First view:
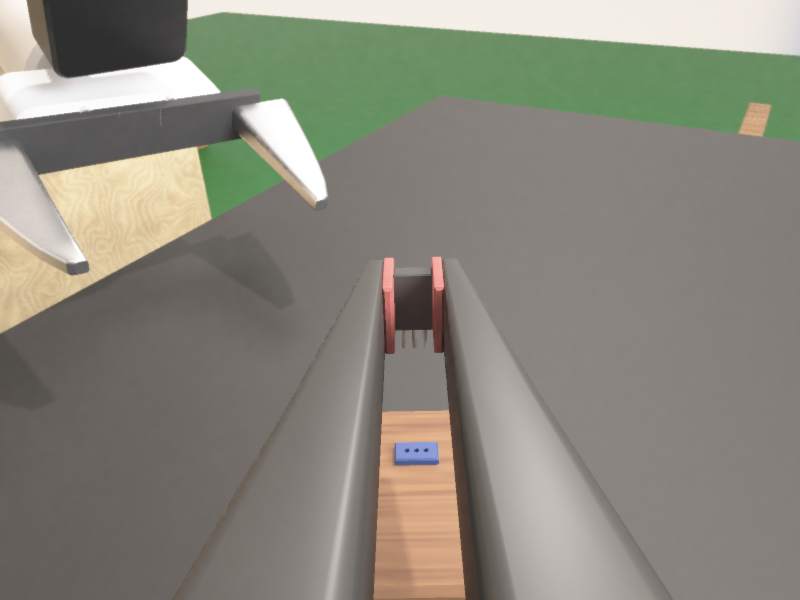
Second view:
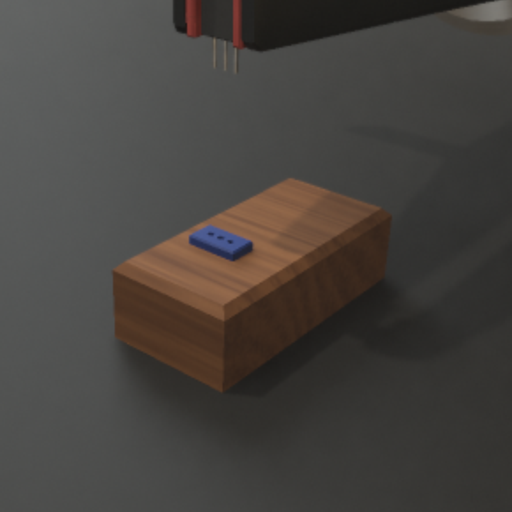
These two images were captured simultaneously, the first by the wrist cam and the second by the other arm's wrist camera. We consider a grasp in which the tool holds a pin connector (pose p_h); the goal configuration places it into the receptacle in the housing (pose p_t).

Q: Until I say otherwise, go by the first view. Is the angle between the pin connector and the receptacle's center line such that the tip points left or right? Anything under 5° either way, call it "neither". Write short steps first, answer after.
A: Tip at [414, 346]
20 mm back along its center line: [412, 274]
If it were straight, that would be at [412, 274]
The difference has a component of 0.0 px right
At about 4.51 px/mm, that's 0.0 / 4.51 = 0.0 mm
Its top leans asin(0.0 / 20) = 0° that way
Final answer: neither

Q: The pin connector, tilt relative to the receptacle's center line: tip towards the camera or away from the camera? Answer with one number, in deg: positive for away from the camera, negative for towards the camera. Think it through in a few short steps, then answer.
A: If it were straight, the pin connector would be seen about 53° from end-on
It's seen about 53° from end-on
Its top leans 53 - 53 = 0°
Final answer: 0
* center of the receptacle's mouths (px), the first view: [416, 450]
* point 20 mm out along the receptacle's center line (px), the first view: [415, 393]
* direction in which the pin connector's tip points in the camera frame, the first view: [0.02, 0.84, 0.53]
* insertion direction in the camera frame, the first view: [0.02, 0.84, 0.53]
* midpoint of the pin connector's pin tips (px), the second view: [224, 69]
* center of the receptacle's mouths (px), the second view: [221, 237]
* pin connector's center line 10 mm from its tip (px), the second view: [225, 14]
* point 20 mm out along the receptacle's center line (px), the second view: [223, 144]
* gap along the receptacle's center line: 34.5 mm
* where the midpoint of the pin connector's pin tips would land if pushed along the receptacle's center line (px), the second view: [220, 237]
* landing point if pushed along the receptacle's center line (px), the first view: [416, 450]

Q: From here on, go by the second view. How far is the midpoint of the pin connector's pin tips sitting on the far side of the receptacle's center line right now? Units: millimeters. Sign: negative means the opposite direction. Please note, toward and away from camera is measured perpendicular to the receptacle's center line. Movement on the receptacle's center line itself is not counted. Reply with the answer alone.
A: 0.0
